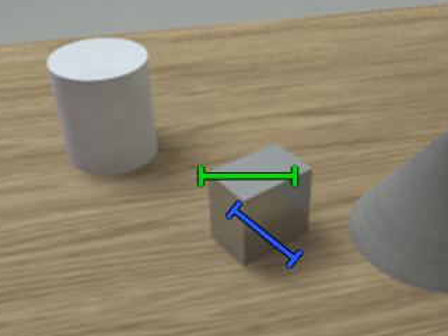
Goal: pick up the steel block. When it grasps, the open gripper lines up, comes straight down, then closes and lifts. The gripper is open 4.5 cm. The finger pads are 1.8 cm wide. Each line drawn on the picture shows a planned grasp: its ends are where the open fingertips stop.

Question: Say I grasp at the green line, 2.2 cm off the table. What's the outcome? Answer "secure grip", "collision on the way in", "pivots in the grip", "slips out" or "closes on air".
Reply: collision on the way in
